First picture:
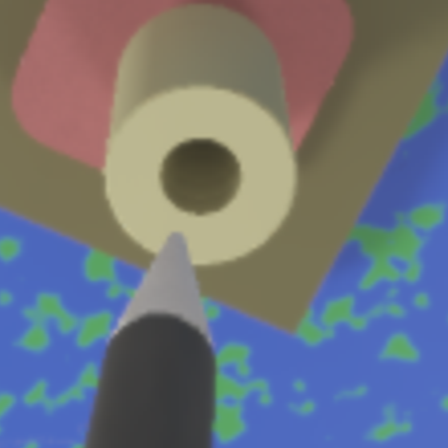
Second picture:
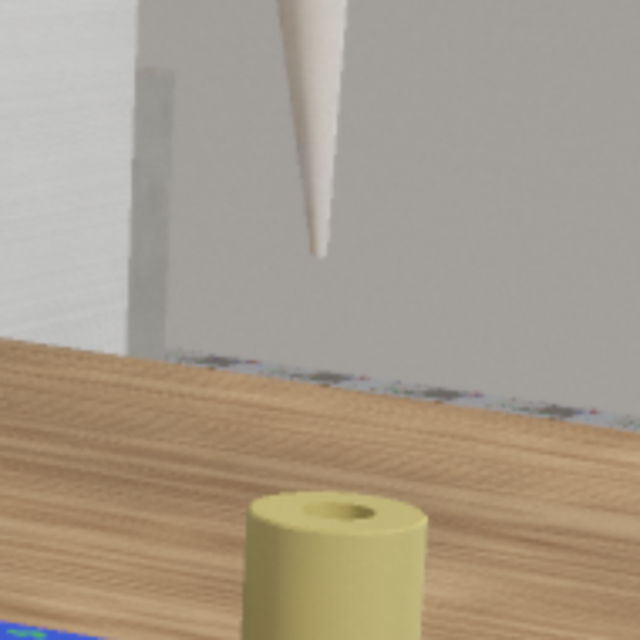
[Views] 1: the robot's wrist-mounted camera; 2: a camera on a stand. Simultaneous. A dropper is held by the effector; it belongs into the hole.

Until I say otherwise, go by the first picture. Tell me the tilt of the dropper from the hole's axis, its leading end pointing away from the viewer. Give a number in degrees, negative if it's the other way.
5
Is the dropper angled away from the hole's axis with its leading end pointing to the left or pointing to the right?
right
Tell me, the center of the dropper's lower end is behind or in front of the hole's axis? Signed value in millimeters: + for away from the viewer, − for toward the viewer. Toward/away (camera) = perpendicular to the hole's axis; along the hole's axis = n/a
-4.9
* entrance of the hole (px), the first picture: [200, 176]
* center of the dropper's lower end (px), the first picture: [176, 240]
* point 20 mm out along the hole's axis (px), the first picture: [201, 240]
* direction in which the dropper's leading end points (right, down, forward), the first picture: [0.09, -0.27, 0.96]
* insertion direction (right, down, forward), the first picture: [0.06, -0.36, 0.93]
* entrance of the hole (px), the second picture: [337, 511]
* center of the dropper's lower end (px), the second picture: [318, 255]
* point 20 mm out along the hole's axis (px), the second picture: [345, 351]
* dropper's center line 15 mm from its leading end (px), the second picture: [315, 130]
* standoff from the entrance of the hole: 32.1 mm
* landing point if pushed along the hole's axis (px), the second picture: [305, 516]
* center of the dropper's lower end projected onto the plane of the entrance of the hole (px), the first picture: [178, 137]
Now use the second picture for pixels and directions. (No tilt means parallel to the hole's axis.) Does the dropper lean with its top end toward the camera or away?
toward
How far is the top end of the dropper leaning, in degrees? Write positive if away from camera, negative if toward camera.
-3°
